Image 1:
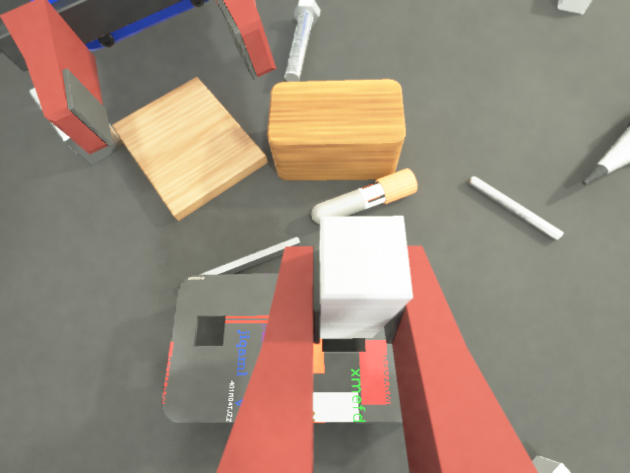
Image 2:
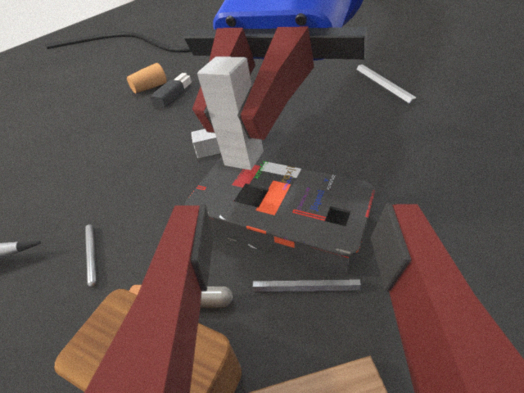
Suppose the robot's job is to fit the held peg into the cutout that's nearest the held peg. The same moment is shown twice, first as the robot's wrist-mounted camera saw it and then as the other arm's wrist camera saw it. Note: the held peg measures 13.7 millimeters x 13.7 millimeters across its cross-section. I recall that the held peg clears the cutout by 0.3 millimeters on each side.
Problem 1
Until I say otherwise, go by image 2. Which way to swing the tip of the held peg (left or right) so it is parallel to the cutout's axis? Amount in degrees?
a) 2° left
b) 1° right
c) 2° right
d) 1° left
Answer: a
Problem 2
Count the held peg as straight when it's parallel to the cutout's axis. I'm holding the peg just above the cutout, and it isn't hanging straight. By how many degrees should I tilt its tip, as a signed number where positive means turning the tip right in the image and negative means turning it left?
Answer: -2°
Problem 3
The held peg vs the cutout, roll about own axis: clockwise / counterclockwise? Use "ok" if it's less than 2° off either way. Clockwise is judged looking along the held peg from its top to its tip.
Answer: ok
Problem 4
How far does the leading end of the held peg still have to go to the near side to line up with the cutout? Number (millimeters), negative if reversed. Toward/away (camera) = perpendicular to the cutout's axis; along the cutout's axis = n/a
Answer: -0.8
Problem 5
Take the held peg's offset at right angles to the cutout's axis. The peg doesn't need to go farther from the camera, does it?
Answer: Yes, it does.
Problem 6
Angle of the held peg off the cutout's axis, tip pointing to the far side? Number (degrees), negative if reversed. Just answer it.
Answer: -1
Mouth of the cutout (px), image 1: [343, 329]
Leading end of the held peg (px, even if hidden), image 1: [344, 312]
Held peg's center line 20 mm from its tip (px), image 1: [351, 293]
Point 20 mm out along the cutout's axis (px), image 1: [344, 318]
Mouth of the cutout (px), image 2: [251, 194]
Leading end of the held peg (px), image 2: [244, 159]
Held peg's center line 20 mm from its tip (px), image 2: [235, 122]
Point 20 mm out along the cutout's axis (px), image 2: [246, 165]
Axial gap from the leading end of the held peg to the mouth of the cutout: 24.6 mm
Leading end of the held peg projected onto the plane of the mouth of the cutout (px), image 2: [251, 196]
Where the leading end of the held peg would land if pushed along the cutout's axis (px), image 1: [342, 326]
